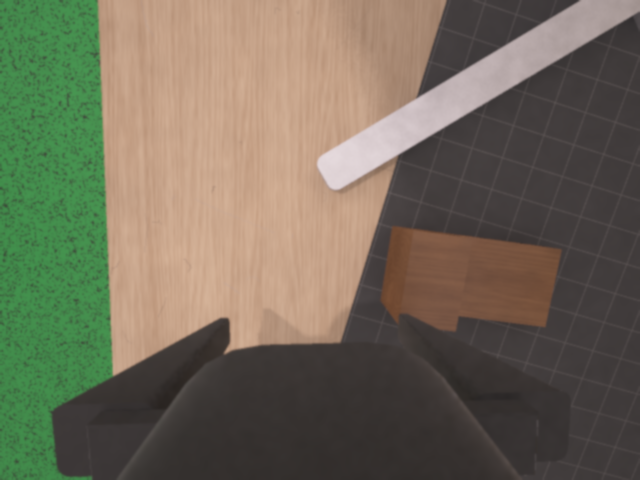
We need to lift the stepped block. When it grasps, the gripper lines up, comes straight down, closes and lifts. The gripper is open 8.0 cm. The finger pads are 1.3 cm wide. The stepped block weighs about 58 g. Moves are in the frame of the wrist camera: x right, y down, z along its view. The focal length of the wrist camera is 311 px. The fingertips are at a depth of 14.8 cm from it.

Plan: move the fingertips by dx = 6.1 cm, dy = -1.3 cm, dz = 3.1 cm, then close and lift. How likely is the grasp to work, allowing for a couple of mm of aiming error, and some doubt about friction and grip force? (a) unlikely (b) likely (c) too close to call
b

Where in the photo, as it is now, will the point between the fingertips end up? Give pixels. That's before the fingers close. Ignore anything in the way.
[421, 289]

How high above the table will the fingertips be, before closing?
1.7 cm

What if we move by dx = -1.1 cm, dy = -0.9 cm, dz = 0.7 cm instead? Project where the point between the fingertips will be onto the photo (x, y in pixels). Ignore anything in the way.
[292, 305]
